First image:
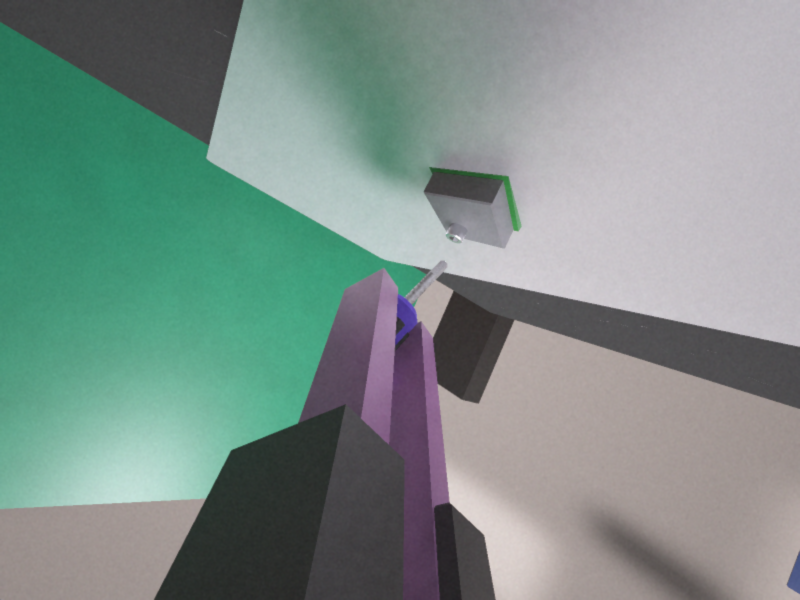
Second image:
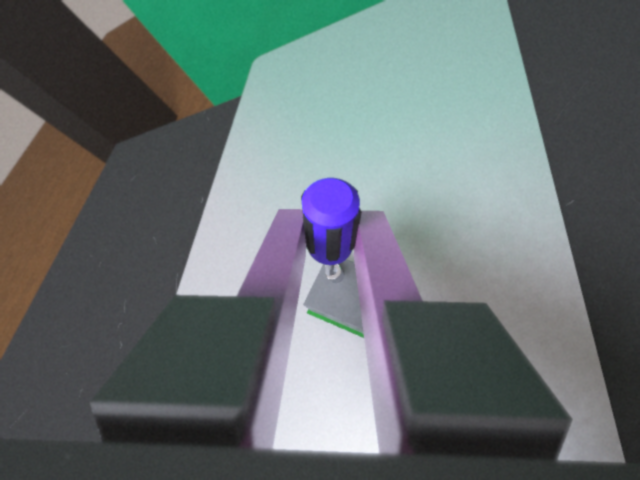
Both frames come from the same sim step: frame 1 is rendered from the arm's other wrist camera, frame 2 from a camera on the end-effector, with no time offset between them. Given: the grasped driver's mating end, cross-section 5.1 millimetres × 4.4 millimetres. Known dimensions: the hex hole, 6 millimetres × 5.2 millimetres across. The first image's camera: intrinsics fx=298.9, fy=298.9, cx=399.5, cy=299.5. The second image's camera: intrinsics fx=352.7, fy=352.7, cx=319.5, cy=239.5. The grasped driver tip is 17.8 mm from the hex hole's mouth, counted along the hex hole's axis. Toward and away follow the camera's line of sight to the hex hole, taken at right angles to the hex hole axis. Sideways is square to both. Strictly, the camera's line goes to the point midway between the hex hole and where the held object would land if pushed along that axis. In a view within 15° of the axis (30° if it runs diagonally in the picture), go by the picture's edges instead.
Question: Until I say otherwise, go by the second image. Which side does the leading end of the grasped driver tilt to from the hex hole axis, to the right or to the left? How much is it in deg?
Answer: left, 15.0 degrees

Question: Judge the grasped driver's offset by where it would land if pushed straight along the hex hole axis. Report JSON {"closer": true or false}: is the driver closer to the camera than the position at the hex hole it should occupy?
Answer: {"closer": true}

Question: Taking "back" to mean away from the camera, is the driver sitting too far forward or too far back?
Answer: too far forward

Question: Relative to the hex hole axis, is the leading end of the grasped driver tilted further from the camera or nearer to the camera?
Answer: further

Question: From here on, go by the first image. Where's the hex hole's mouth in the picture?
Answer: (453, 239)

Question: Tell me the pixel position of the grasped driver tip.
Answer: (444, 263)

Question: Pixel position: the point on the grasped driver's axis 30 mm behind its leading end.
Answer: (407, 302)

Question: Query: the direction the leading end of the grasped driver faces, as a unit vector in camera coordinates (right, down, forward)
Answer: [0.66, -0.68, 0.33]

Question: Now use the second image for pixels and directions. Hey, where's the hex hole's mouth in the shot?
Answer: (332, 271)

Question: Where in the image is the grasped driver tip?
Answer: (329, 271)

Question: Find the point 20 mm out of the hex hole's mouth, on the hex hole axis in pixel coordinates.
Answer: (320, 257)

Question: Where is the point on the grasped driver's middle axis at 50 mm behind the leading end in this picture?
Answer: (330, 227)

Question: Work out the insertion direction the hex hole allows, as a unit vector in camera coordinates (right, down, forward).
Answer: [0.38, 0.46, 0.80]

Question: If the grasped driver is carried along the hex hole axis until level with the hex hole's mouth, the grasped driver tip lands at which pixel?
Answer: (340, 283)

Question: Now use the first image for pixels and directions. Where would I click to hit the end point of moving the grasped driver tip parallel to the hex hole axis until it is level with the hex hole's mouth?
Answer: (458, 234)
